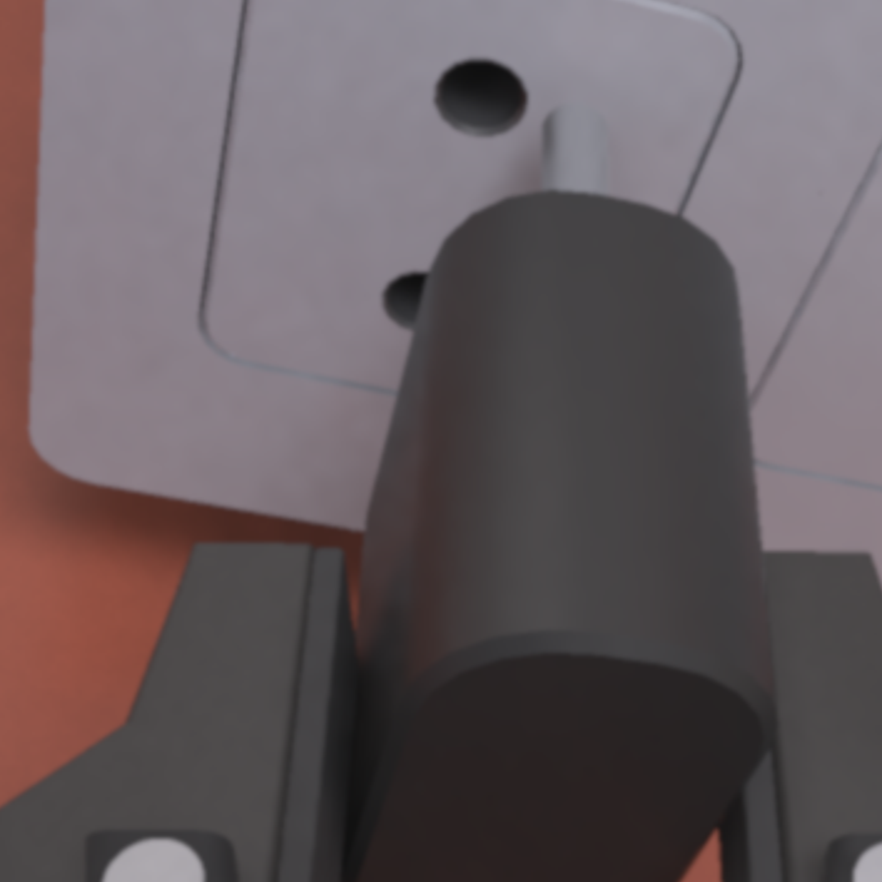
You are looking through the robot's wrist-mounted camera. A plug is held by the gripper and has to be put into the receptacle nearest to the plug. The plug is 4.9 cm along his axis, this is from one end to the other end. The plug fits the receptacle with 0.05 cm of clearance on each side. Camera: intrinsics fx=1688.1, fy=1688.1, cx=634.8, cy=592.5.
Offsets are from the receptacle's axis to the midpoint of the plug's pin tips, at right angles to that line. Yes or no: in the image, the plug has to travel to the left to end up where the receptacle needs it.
Yes

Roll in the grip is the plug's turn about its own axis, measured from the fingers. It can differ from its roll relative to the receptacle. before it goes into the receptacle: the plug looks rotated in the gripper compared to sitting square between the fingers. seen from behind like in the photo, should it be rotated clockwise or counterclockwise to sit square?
counterclockwise
